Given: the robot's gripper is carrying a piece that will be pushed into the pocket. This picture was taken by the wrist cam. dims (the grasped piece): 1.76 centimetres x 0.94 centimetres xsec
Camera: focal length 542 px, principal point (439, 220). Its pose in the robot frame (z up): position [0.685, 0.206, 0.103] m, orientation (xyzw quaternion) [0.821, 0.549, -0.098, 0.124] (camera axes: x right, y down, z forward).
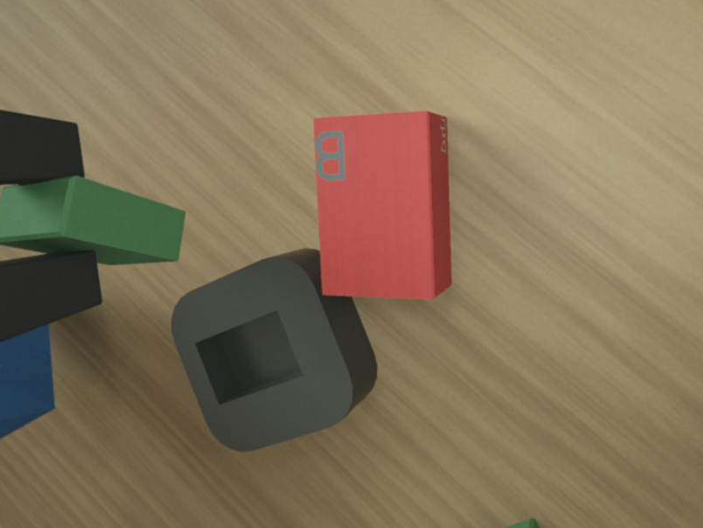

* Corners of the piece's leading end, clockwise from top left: (123, 221), (185, 215), (178, 258), (115, 262)
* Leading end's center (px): (149, 239)
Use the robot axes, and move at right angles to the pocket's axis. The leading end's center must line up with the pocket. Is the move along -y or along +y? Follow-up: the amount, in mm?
+y, 2.2 mm
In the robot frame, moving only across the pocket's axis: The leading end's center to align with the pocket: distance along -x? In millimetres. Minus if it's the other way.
-28.7
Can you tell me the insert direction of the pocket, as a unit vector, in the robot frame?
[0.00, 0.00, -1.00]
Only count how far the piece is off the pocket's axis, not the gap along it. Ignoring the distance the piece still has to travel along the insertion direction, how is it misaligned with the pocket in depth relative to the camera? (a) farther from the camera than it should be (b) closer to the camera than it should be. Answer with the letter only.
a
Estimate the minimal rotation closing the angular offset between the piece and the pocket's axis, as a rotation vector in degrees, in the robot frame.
[2, 20, 0]
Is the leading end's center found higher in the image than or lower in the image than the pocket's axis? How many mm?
Higher, 28.4 mm
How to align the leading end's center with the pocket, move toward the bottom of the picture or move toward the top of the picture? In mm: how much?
Down, 28.4 mm
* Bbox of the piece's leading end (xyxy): [115, 215, 185, 262]
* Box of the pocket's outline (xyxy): [194, 310, 303, 405]
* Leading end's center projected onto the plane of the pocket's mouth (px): (188, 233)
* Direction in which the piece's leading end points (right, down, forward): [0.38, 0.25, 0.89]
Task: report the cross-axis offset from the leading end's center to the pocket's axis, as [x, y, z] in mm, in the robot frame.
[28.7, 2.2, 0.0]
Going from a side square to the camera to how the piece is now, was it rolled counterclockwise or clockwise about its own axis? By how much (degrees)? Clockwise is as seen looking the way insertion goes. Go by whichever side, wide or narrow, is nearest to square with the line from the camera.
Counterclockwise, 13.3°
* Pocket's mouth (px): (247, 359)
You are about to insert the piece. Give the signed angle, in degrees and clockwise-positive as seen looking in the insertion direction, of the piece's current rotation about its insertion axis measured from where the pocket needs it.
+17.7°
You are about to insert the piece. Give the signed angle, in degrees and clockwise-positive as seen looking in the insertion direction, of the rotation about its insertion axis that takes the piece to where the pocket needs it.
-17.7°
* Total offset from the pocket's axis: 28.7 mm
